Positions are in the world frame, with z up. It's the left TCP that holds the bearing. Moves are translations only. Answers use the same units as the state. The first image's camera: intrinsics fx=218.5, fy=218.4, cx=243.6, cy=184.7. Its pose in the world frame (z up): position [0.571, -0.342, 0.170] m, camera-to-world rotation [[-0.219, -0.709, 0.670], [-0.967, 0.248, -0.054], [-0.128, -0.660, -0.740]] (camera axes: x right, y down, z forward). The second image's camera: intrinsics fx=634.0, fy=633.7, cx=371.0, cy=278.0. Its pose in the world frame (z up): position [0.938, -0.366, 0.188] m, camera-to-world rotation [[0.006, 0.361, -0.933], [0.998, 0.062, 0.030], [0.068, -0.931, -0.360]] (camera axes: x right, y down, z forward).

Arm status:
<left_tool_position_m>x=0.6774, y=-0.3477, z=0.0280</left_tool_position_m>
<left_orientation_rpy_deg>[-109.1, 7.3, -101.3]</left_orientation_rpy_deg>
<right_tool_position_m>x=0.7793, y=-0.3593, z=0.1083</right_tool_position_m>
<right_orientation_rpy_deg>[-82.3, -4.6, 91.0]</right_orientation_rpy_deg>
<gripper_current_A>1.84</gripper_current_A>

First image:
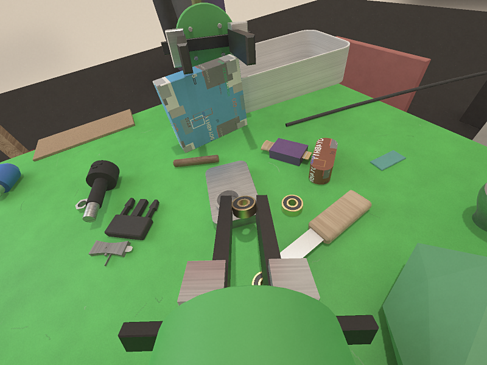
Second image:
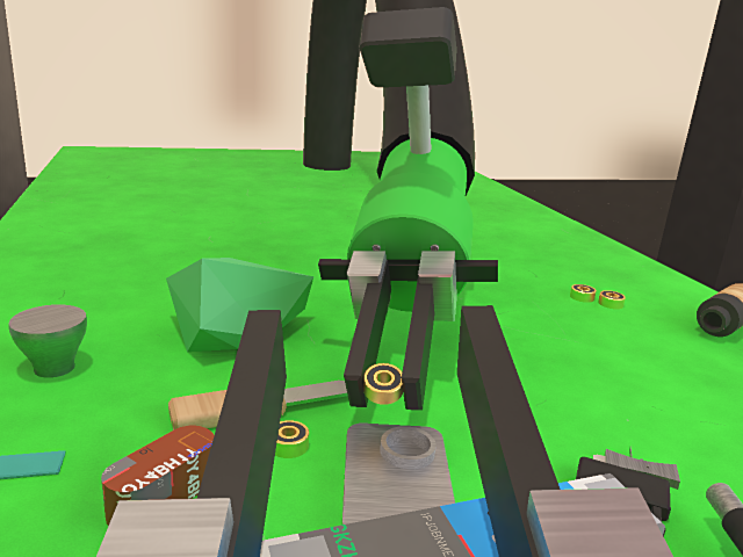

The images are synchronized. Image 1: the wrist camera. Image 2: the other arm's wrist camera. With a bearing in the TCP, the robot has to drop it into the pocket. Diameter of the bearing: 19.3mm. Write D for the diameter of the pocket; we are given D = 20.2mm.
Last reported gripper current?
1.84 A
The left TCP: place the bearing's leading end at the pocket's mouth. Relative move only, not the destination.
x=0.0257, y=0.0115, z=-0.0114
